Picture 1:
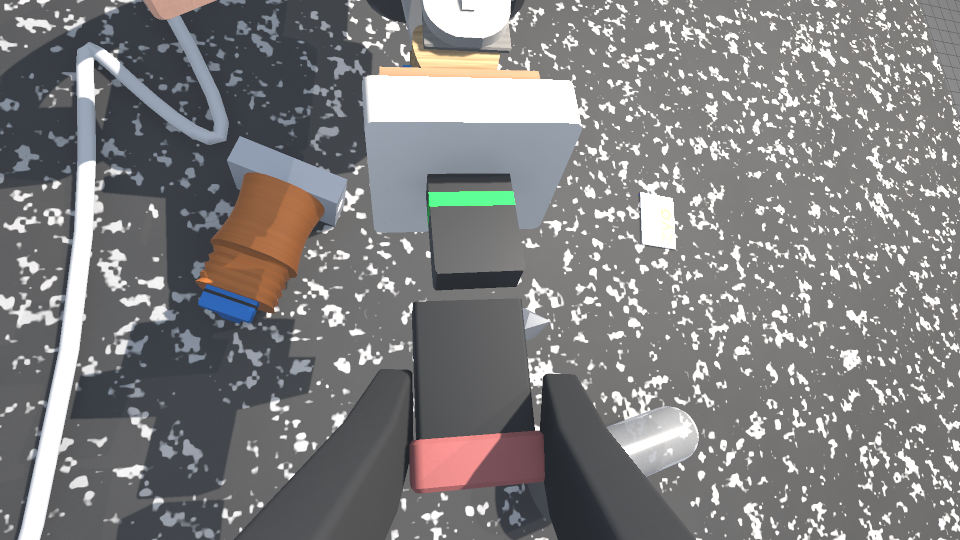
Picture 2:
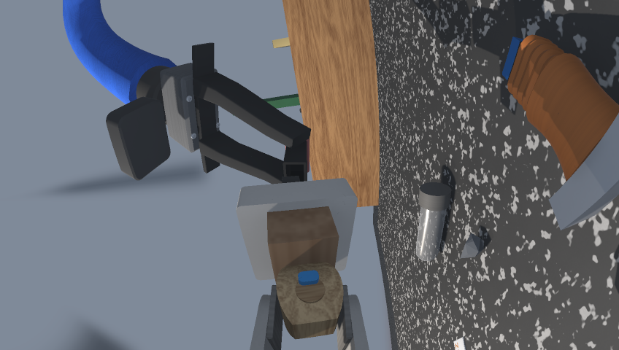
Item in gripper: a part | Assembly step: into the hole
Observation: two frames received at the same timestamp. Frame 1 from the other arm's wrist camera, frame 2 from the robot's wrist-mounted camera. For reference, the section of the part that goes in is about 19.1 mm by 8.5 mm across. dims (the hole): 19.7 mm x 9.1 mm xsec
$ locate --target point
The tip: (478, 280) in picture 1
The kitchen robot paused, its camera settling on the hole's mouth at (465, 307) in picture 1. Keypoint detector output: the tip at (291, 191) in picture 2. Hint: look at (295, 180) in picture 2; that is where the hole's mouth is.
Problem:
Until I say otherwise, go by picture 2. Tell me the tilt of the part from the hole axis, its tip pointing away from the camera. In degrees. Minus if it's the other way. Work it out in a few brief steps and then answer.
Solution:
If it were straight, the part would be seen about 38° from end-on
It's seen about 36° from end-on
Its back end leans 38 - 36 = 2° toward the camera, so its tip points away from the camera
So: 2

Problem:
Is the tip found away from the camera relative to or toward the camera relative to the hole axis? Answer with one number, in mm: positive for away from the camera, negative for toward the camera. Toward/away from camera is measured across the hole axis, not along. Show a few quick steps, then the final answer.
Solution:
Picture 2: tip at (291, 191), hole at (295, 180)
Picture 1: tip at (478, 280), hole at (465, 307)
Let g be the gap along the axis, d the offset away from picture 2's camera, and s the offset to the right in picture 2
s ≈ -1.7 mm
In picture 2 it looks 5.6 mm out along the axis: 0.57 g + 0.82 d + 0.01 s = 5.6
In picture 1 it looks 5.4 mm out along the axis: 0.97 g - 0.24 s = 5.4
Solving: g = 5.1 mm, d = 3.3 mm
So: 3.3

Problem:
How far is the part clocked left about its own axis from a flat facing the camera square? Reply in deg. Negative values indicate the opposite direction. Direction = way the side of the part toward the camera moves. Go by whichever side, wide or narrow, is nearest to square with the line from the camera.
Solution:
-4

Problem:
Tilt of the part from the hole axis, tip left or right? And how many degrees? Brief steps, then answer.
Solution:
Tip at (291, 191)
50 mm back along its center line: (304, 272)
If it were straight, that would be at (282, 274)
The difference has a component of 21.1 px right
At about 2.79 px/mm, that's 21.1 / 2.79 = 7.6 mm
Its back end leans asin(7.6 / 50) = 9° that way, so its tip points left
So: left, 9°

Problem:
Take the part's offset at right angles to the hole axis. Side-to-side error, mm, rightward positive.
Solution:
-1.7 mm

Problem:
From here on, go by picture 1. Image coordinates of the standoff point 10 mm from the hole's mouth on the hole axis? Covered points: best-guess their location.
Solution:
(462, 262)

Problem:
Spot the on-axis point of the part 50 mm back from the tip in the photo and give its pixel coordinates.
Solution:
(457, 106)

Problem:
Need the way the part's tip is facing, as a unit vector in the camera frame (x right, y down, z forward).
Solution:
[0.11, 0.89, -0.45]

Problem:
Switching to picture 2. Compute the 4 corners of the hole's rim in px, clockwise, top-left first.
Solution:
(285, 164), (303, 164), (304, 195), (288, 195)

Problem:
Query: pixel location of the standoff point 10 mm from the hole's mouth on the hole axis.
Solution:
(294, 192)

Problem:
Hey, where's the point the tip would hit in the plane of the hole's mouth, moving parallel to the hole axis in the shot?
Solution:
(291, 185)

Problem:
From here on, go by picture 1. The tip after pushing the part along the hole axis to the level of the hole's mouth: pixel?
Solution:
(480, 304)
